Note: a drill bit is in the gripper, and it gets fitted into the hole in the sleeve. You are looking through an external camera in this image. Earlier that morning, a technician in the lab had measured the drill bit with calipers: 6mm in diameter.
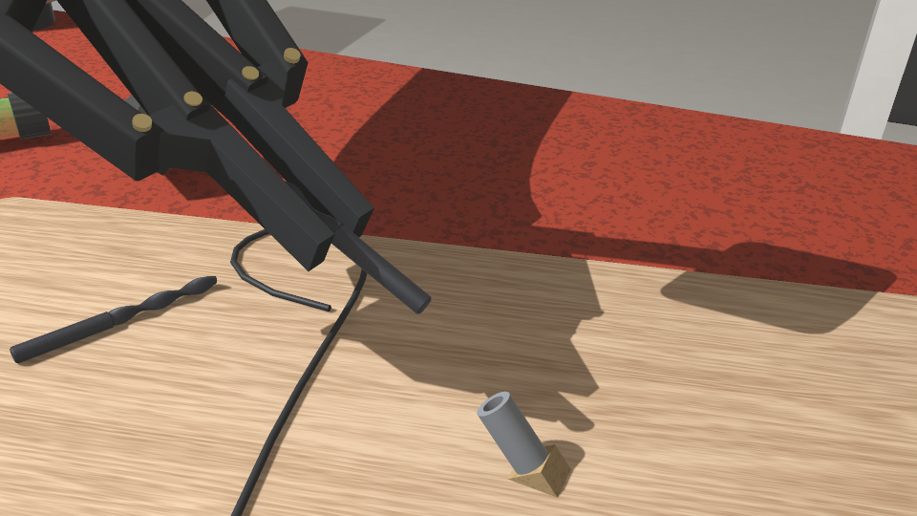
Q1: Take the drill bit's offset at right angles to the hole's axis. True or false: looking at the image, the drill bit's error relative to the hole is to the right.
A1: False
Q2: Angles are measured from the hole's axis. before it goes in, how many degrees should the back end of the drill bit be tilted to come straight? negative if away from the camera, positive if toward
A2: +20°
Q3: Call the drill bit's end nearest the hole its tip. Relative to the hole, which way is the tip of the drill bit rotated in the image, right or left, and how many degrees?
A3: Right, 17 degrees
